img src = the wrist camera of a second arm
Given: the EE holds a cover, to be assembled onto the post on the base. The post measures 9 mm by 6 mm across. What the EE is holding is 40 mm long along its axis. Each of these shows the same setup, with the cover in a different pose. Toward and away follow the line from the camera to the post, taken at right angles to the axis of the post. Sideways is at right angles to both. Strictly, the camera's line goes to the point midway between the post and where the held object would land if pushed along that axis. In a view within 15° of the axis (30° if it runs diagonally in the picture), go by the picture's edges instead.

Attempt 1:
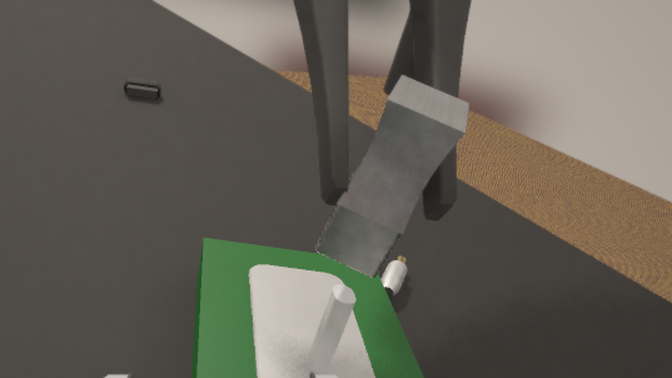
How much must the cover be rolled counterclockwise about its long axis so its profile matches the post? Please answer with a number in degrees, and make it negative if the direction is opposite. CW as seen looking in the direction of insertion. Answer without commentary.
22
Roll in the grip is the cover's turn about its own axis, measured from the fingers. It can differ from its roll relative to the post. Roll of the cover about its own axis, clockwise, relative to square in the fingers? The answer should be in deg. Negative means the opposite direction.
23
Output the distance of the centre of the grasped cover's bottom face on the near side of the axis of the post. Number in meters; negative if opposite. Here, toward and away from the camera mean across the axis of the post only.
-0.0061
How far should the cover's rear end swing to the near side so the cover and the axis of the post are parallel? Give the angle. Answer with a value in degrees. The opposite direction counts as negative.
-3
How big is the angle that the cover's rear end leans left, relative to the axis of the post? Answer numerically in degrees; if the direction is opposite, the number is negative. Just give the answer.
-8
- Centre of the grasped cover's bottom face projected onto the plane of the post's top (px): [339, 280]

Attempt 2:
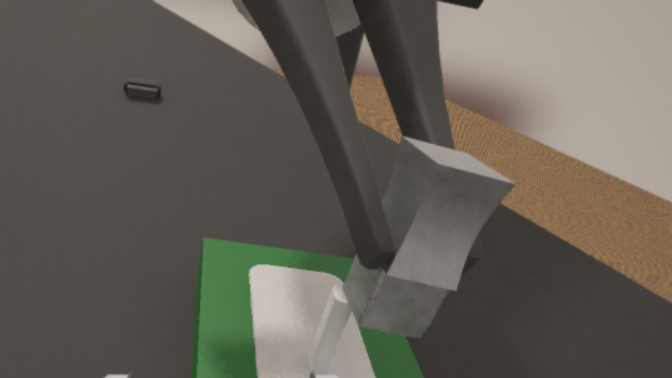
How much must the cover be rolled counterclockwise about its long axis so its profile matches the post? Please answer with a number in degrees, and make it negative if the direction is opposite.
1
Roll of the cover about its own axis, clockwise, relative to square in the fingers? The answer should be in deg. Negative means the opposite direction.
11
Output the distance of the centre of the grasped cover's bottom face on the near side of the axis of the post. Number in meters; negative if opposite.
0.0065
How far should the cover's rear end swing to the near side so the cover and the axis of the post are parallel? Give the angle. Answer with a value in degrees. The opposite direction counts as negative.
7
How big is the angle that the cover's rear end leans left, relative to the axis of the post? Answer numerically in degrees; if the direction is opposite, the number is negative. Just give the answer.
-2
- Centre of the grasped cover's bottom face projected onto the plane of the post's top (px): [376, 319]

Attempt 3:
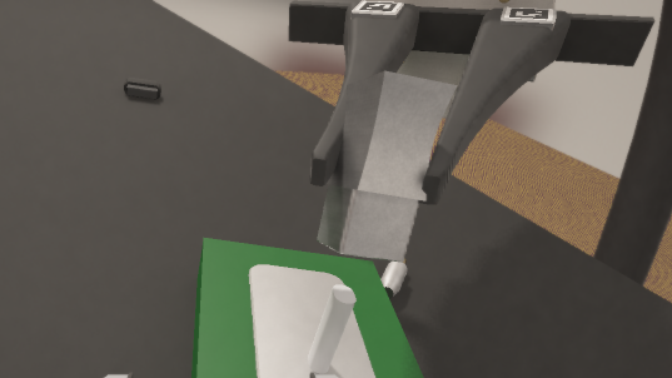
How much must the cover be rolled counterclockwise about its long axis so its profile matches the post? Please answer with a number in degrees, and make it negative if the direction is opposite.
-3
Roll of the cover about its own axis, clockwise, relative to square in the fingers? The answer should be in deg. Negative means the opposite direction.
-30
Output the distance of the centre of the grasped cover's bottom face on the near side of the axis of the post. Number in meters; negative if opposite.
-0.0017
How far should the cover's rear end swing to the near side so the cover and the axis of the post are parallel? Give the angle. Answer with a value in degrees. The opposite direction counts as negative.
19
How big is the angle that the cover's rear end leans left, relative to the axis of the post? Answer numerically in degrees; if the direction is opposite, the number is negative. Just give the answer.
7
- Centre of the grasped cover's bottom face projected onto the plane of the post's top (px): [343, 290]

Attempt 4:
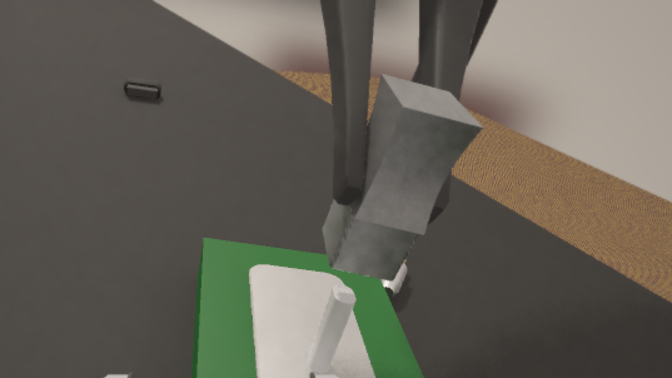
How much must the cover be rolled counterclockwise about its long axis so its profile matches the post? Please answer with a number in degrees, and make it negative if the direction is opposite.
3
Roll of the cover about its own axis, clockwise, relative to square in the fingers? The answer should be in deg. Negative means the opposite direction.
0
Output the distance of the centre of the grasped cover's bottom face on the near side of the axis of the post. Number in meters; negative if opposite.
-0.0021
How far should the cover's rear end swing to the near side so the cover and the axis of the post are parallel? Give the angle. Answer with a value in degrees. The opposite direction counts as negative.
-1
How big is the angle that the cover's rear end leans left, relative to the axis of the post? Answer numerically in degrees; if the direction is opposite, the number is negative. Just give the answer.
-4
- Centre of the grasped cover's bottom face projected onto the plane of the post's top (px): [342, 289]

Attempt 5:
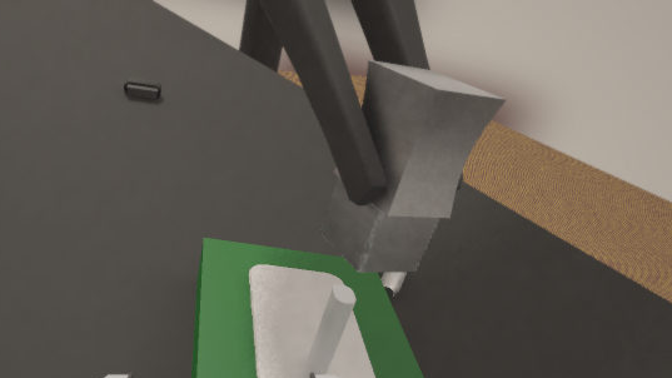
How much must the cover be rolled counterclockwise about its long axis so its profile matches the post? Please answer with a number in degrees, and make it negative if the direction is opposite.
-18
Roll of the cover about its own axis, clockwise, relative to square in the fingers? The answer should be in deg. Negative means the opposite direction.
0
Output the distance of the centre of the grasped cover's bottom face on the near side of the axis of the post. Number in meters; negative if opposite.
0.0036
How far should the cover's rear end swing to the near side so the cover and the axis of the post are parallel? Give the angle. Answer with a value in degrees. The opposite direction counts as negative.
3
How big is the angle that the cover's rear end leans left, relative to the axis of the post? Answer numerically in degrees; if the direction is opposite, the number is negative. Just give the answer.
0
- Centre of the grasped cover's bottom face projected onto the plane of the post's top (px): [346, 302]

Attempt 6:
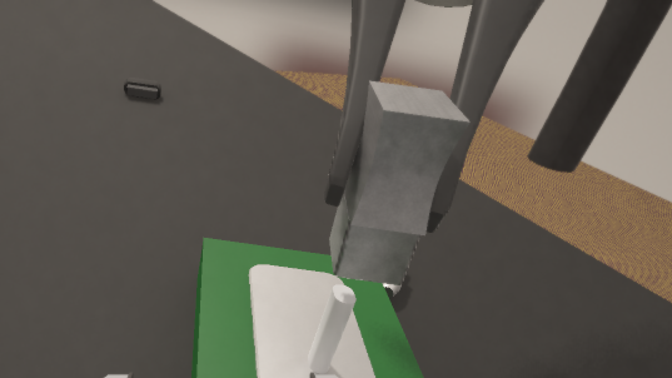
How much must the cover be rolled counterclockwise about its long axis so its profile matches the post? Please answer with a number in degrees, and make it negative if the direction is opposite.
6
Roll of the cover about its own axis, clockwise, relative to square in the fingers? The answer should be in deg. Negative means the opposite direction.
-11
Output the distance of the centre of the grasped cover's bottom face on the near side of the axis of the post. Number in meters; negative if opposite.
-0.0007
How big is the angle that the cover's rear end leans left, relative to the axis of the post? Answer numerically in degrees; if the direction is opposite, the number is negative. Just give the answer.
3
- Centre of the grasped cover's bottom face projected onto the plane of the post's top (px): [350, 294]

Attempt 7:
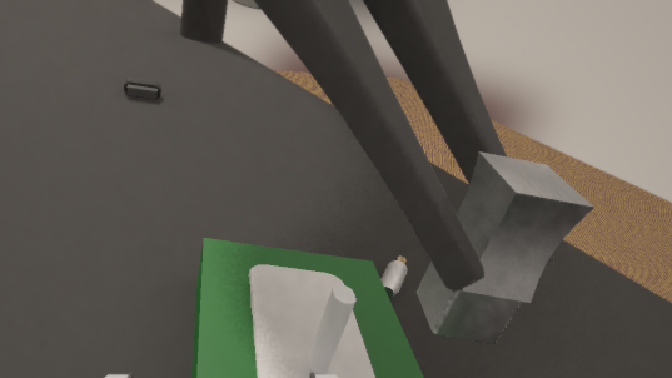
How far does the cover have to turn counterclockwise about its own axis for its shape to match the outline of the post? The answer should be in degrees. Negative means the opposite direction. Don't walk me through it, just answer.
4
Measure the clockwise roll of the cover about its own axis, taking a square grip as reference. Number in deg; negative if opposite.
32
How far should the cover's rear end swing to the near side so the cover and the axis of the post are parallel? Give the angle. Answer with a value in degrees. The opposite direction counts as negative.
0
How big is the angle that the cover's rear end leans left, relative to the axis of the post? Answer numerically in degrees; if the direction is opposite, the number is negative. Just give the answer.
0
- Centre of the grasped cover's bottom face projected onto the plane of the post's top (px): [453, 317]

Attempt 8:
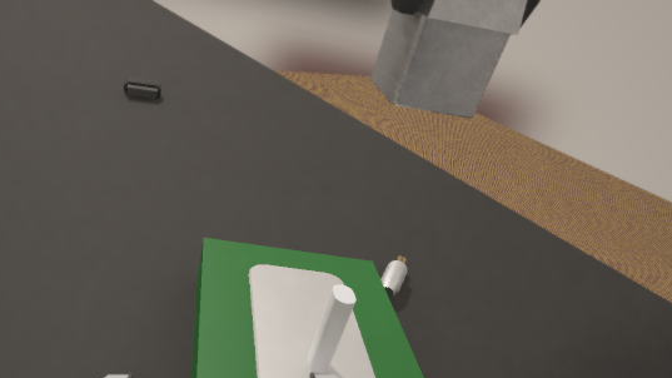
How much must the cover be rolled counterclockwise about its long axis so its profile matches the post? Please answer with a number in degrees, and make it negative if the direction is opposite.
0
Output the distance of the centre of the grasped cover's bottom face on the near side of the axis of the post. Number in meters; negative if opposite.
0.0000
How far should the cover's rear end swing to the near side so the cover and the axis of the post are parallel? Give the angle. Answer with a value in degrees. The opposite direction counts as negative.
0
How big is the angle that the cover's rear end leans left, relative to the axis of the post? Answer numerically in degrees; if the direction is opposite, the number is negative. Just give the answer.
0
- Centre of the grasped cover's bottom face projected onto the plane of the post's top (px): [344, 293]
